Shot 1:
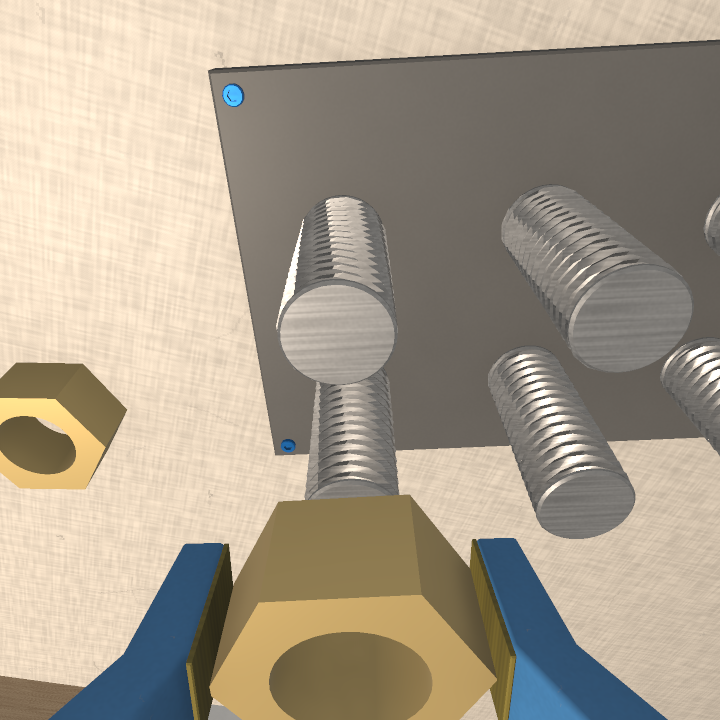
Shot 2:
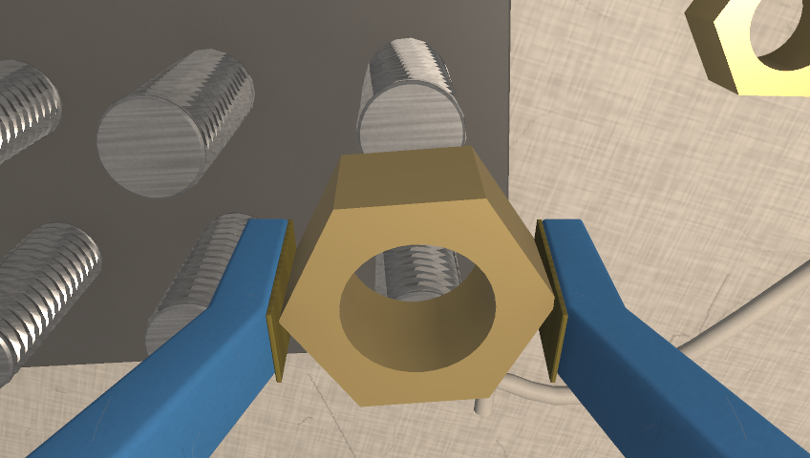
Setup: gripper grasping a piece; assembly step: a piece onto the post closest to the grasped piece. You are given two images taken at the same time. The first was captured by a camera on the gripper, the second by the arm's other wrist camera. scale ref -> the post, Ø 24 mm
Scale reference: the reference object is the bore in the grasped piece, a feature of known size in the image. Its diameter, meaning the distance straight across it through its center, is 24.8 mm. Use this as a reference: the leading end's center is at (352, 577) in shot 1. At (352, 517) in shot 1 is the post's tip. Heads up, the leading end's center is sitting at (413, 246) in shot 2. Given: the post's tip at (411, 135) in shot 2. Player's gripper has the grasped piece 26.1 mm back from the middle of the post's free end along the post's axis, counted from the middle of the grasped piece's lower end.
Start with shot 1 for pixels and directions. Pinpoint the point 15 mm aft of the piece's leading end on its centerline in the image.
(351, 652)
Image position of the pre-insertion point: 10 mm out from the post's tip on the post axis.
(352, 552)
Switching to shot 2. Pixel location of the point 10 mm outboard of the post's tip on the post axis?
(412, 150)
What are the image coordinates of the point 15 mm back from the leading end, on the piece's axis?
(416, 292)
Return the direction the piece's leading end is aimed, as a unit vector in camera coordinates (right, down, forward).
[-0.02, -0.49, 0.87]
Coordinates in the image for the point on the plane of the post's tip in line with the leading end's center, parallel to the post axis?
(410, 194)
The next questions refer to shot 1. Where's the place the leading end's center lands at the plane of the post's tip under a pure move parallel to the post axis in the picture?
(353, 476)
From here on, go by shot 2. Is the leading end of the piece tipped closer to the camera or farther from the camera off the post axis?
Closer
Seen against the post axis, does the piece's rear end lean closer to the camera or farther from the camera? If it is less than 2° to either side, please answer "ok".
Farther
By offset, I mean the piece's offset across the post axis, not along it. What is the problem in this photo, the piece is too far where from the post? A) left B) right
A
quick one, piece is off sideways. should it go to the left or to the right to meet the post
to the right
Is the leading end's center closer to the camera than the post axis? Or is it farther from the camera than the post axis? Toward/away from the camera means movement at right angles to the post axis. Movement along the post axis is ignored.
Farther
